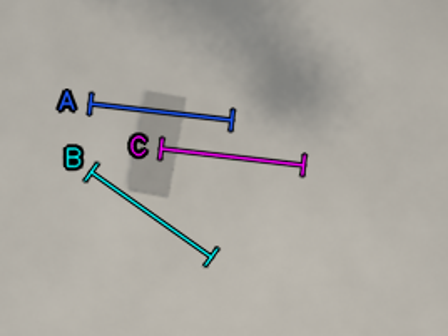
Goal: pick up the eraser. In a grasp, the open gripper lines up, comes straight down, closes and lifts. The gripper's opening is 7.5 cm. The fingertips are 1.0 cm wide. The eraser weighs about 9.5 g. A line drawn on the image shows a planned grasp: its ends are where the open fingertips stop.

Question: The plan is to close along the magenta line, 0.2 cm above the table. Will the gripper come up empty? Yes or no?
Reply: Yes
